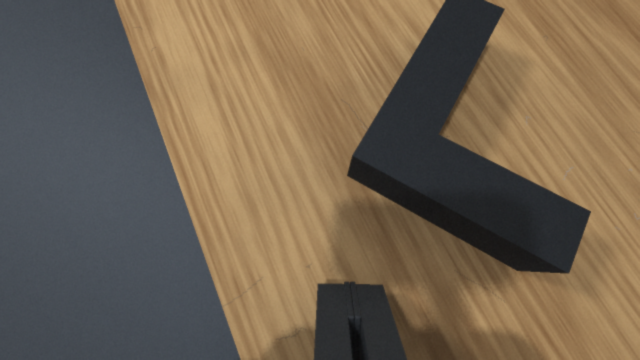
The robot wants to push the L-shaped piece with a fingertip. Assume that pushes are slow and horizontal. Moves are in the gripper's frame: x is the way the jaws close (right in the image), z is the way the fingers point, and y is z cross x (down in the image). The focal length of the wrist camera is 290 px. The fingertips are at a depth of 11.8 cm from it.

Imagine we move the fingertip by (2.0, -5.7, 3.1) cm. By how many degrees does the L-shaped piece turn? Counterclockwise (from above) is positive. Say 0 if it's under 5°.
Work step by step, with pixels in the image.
The push goes from (349, 304) to (390, 154).
In the image, it goes mostly up.
The center of mass is at (443, 134). Projected to the push's height, it's at (436, 142).
The push's line passes left of the center of mass.
Pushing up, left of the center of mass, turns it clockwise.
Answer: -11

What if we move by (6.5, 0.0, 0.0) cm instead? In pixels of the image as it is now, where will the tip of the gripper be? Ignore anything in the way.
(511, 307)
